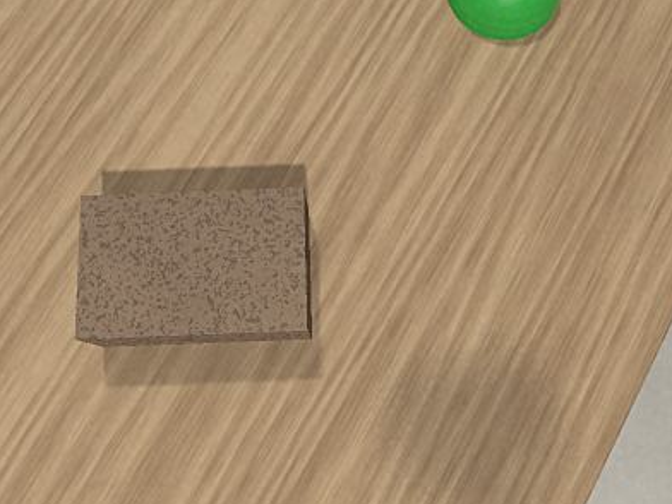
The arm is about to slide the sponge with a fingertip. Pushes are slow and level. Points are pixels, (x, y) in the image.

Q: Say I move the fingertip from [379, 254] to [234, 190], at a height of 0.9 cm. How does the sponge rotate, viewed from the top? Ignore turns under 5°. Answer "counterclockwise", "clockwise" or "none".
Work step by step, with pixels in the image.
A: In the image, it goes mostly left.
The center of mass is at [200, 269]. Projected to the push's height, it's at [203, 272].
The push's line passes above the center of mass.
Pushing left, above the center of mass, turns it counterclockwise.
Answer: counterclockwise
